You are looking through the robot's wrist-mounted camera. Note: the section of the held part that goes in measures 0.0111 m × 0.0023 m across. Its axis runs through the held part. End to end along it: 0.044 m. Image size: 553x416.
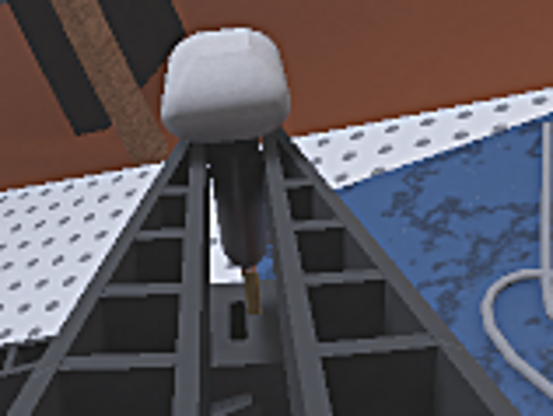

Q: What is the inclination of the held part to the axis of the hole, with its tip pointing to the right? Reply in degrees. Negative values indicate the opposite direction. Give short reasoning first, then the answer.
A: Tip at [253, 297]
30 mm back along its center line: [231, 130]
If it were straight, that would be at [243, 129]
The difference has a component of 12.9 px to the left
At about 6.67 px/mm, that's 12.9 / 6.67 = 1.9 mm
Its back end leans asin(1.9 / 30) = 4° that way, so its tip points to the right
Answer: 4
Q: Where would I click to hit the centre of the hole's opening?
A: [237, 320]
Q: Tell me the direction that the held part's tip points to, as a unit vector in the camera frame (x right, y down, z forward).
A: [0.09, 0.93, 0.35]
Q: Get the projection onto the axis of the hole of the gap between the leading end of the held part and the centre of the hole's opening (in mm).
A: 4.6 mm
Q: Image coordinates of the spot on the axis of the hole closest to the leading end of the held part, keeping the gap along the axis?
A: [236, 297]
